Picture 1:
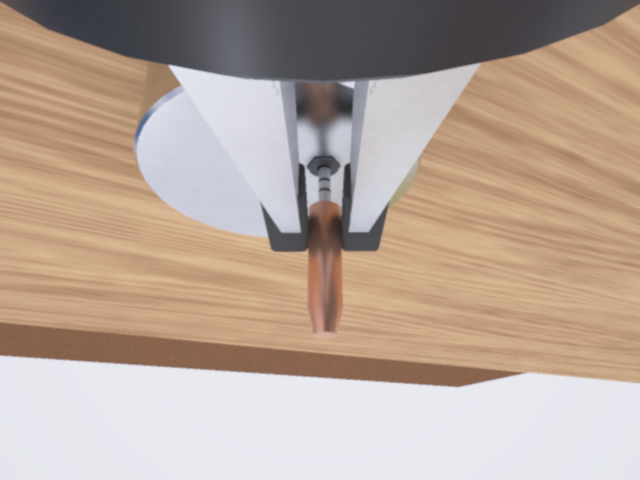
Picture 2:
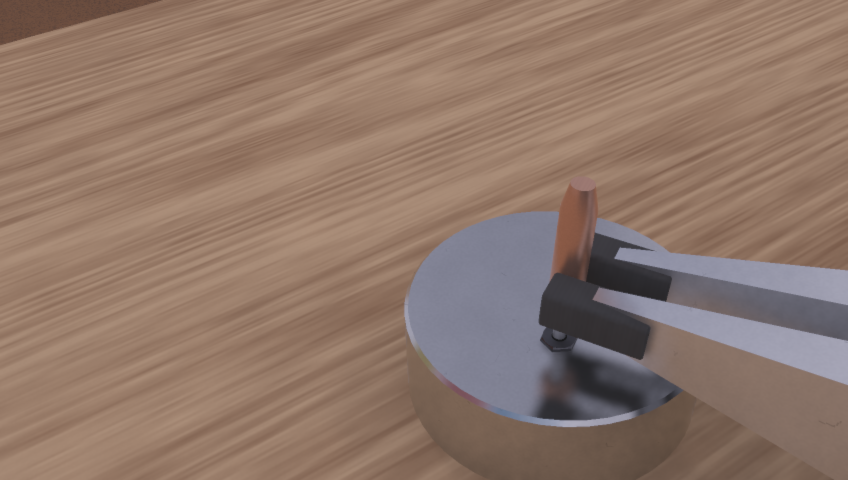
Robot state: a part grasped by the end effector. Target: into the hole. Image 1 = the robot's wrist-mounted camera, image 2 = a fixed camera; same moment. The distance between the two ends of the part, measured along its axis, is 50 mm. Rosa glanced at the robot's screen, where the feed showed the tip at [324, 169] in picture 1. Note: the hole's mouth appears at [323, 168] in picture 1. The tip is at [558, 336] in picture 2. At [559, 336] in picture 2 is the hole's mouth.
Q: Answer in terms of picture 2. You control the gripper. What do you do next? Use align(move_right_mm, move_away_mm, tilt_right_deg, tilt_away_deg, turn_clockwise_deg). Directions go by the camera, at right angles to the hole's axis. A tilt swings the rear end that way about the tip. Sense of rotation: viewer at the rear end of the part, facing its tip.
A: align(0.1, 0.3, -2, -1, 0)
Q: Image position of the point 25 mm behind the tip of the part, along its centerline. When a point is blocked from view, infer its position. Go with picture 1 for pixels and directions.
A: [324, 243]
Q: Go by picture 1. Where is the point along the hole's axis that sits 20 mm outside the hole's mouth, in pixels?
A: [325, 228]
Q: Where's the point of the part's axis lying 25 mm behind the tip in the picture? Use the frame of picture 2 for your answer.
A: [570, 266]
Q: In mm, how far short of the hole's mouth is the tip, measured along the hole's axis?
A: 0.2 mm
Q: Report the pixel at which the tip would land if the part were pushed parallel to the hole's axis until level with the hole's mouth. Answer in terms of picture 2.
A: [558, 336]
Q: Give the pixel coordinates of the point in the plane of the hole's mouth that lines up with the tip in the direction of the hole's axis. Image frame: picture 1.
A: [324, 168]
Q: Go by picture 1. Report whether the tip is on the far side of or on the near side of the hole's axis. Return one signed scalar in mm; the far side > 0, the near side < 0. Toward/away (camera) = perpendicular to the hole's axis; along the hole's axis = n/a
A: 0.0
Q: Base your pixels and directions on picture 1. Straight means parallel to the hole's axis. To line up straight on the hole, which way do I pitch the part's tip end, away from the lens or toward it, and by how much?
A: Toward the lens, 2°
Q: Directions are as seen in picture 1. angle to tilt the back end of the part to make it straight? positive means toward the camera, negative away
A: -2°
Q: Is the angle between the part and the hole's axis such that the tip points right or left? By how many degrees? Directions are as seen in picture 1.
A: Right, 1 degree
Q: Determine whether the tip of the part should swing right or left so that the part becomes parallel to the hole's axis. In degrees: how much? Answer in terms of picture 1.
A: Left, 1 degree
